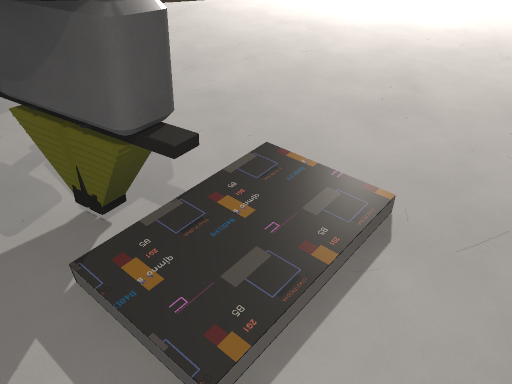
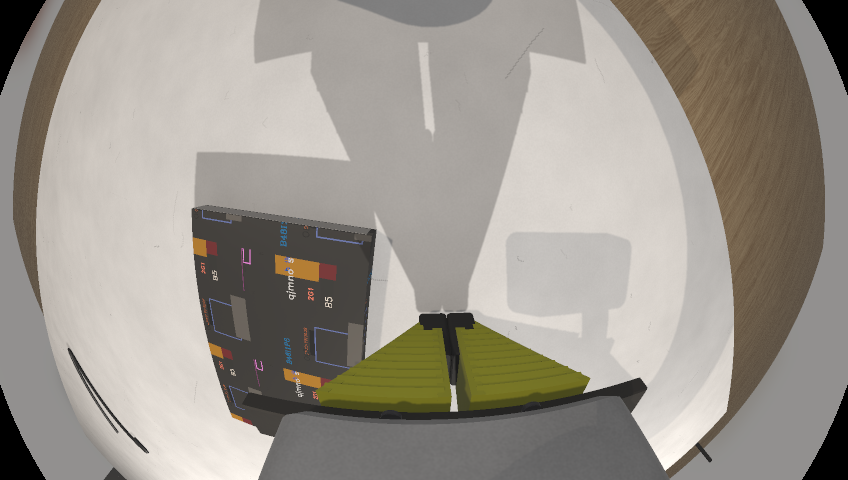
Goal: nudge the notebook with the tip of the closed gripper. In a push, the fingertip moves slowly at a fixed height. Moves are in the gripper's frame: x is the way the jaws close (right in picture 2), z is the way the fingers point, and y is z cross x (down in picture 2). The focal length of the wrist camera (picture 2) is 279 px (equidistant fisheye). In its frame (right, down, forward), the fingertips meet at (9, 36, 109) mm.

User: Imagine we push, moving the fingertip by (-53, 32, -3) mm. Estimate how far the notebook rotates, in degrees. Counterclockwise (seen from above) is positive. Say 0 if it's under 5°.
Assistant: -12

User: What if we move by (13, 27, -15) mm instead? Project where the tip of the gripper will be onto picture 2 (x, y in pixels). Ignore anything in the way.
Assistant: (475, 396)

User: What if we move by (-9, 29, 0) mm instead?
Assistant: (422, 376)

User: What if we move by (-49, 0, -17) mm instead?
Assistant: (316, 352)
